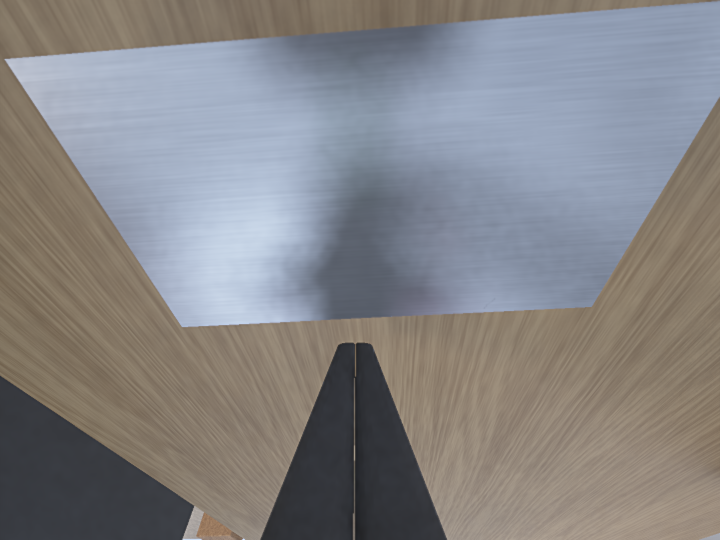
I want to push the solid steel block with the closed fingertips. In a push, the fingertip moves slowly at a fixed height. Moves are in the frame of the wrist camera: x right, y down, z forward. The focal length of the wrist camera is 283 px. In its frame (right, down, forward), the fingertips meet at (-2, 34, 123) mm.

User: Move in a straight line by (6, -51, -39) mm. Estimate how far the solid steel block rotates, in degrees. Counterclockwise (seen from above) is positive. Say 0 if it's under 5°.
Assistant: 0
